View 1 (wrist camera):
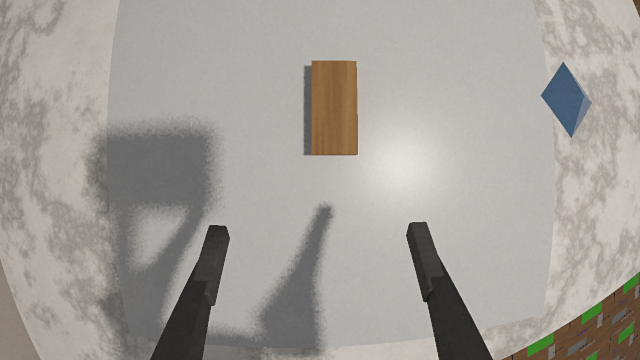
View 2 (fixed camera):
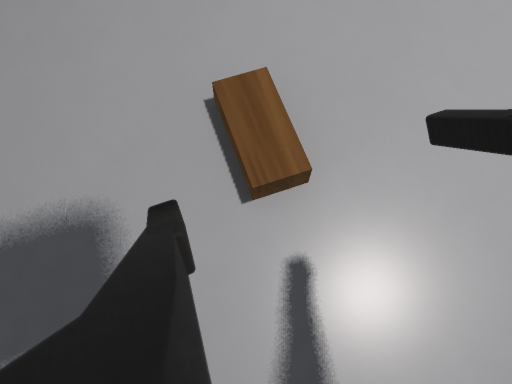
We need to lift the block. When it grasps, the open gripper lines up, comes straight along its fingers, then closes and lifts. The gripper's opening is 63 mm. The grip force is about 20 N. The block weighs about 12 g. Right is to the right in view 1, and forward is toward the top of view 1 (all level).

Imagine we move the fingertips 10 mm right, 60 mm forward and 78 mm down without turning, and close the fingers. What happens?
It's held firmly, and lifts cleanly.

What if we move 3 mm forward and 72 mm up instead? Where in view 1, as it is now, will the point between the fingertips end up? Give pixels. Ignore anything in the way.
[319, 316]

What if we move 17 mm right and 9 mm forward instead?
[366, 206]

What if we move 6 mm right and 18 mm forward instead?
[335, 179]
